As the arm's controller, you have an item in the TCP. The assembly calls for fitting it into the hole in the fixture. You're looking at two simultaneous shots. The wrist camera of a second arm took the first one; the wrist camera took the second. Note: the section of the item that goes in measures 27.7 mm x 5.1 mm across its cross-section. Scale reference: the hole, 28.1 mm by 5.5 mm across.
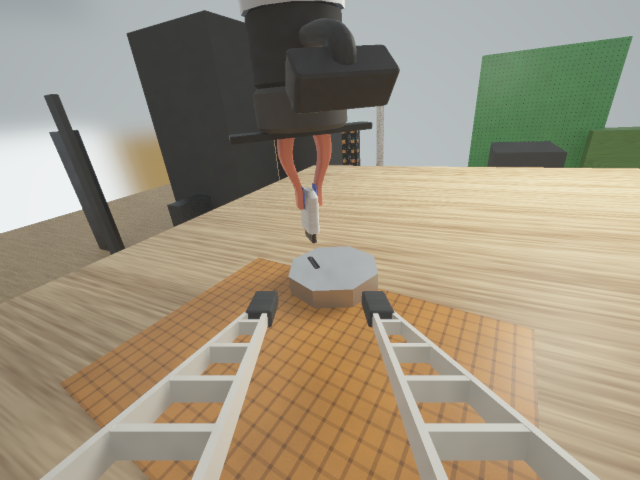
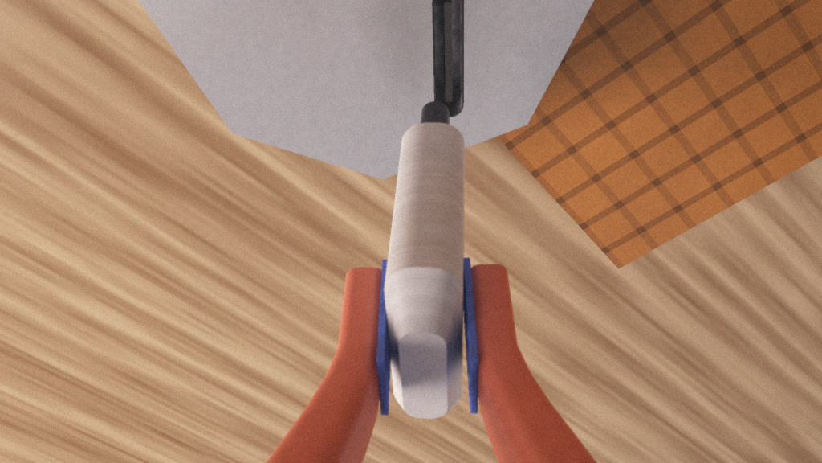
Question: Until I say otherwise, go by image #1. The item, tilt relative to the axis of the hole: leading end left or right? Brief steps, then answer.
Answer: Leading end at (310, 238)
50 mm back along its center line: (308, 191)
If it were straight, that would be at (306, 191)
The difference has a component of 2.0 px right
At about 1.03 px/mm, that's 2.0 / 1.03 = 1.9 mm
Its back end leans asin(1.9 / 50) = 2° that way, so its leading end points left
So: Left

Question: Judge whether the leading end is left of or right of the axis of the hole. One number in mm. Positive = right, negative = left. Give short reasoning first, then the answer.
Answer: Leading end at (310, 238), hole at (313, 262)
Gap along the axis ≈ 21.2 mm
Pushed straight in, it lands at (312, 256)
Its miss has a component of 0.2 px left
Scale that way ≈ 0.95 px/mm
Offset = 0.2 / 0.95 = 0.2 mm
So: -0.2

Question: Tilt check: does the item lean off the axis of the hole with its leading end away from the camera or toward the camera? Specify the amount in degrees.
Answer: Toward, 4°

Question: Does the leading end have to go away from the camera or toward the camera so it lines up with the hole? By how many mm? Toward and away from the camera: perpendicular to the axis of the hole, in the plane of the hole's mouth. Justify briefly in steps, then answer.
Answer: Image #1: leading end at (310, 238), hole at (313, 262)
Image #2: leading end at (436, 161), hole at (448, 56)
Let g be the gap along the axis, d the offset away from image #1's camera, and s the offset to the right in image #1
s ≈ -0.2 mm
In image #1 it looks 24.4 mm out along the axis: 0.88 g + 0.48 d = 24.4
In image #2 it looks 19.7 mm out along the axis: 0.44 g + 0.85 d - 0.29 s = 19.7
Solving: g = 21.1 mm, d = 12.2 mm
So: Toward, 12.2 mm

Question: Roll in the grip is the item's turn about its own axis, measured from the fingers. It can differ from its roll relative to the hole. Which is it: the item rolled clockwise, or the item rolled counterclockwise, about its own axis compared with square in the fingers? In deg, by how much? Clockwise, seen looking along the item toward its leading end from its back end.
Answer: 0°
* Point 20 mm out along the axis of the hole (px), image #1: (311, 244)
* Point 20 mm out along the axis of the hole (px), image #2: (451, 105)
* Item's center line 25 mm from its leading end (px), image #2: (431, 250)
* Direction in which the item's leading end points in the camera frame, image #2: [0.06, -0.67, 0.74]
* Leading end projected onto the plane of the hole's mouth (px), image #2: (434, 106)

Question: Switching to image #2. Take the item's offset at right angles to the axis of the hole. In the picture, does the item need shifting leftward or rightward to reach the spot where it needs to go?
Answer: It needs shifting rightward.

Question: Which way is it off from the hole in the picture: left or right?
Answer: Left
